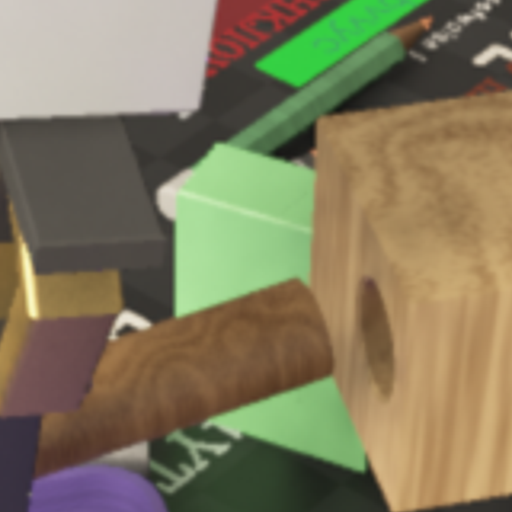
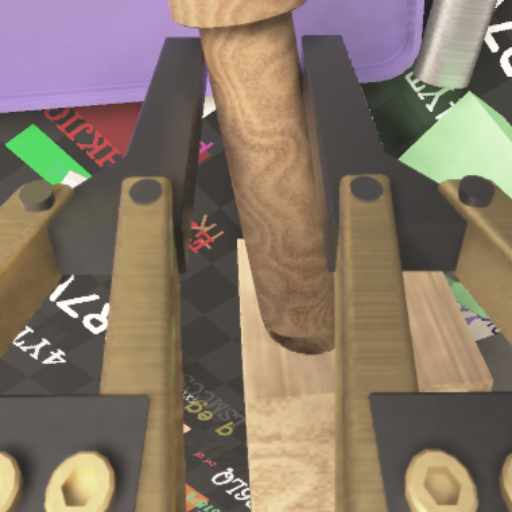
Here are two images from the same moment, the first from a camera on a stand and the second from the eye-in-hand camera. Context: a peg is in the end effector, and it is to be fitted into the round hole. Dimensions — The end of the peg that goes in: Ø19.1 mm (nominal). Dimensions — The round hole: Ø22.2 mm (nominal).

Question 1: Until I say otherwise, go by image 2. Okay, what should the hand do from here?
Tilt the peg's rear end 9.2° to the right and 4.3° nearer to the camera, pivoting on its tip. Shift the peg 2.2 mm to the right and 8.8 mm further from the camera. Then guide it straight in.
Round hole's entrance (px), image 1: (374, 339)
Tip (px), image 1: (311, 327)
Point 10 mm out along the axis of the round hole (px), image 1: (322, 347)
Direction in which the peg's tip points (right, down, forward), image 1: [0.92, -0.32, 0.23]
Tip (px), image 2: (298, 304)
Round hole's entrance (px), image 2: (307, 313)
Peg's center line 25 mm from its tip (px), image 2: (282, 218)
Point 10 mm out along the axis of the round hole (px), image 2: (307, 285)
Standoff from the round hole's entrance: 13.5 mm
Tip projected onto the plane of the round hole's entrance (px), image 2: (298, 342)
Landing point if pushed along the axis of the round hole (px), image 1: (383, 316)
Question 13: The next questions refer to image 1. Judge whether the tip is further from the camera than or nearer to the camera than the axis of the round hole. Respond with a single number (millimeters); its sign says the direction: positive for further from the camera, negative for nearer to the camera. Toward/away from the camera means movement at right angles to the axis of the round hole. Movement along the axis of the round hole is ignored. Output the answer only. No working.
-8.2
